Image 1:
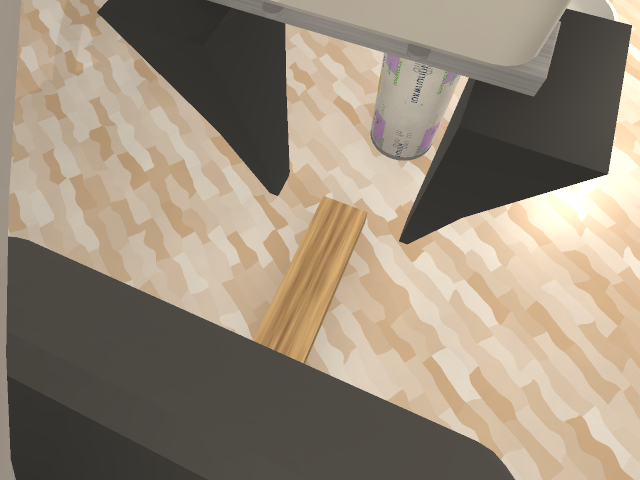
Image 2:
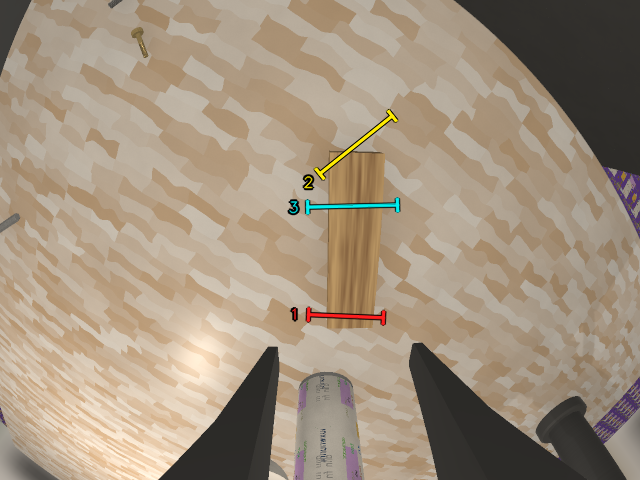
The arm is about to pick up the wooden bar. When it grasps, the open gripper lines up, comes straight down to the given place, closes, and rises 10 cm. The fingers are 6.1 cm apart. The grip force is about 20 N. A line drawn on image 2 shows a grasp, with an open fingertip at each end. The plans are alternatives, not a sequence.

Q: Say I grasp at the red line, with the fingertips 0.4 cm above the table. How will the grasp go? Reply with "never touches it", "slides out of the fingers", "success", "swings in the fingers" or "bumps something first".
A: success

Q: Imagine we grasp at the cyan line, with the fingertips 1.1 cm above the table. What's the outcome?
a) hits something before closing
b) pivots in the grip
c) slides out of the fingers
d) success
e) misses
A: d
